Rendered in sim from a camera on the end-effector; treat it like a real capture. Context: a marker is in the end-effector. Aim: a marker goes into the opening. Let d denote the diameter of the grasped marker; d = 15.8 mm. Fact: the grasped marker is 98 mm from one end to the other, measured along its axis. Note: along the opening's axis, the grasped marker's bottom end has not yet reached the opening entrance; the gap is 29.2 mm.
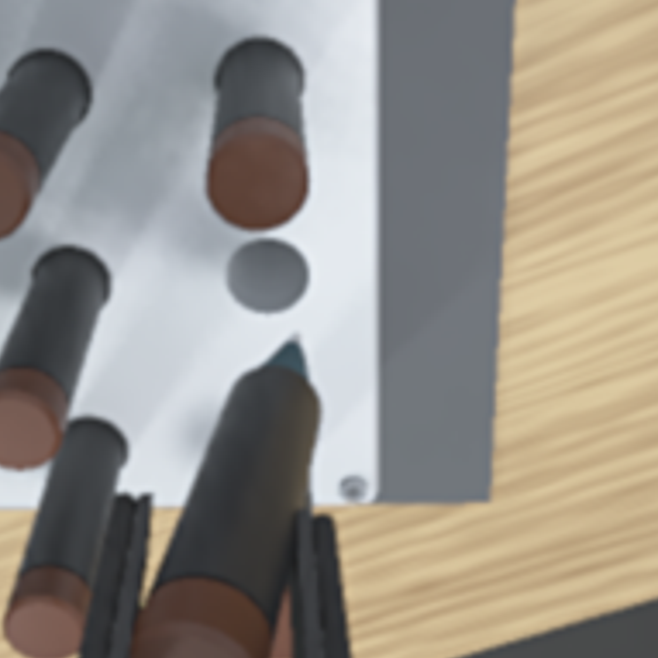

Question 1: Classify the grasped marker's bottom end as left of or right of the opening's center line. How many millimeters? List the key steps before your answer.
Leading end at x=296, y=335, opening at x=267, y=276
Gap along the axis ≈ 29.2 mm
Pushed straight in, it lands at x=293, y=272
Its miss has a component of 25.7 px right
Scale that way ≈ 4.75 px/mm
Offset = 25.7 / 4.75 = 5.4 mm
So: Right, 5.4 mm

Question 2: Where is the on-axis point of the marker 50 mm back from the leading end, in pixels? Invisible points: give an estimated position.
x=256, y=468

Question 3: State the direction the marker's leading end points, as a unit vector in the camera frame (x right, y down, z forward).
[0.23, -0.33, 0.92]

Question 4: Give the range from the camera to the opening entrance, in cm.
23.8 cm

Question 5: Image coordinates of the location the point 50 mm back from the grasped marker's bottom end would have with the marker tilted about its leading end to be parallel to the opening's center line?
x=305, y=493

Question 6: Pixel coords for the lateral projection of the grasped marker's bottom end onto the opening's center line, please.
x=267, y=340
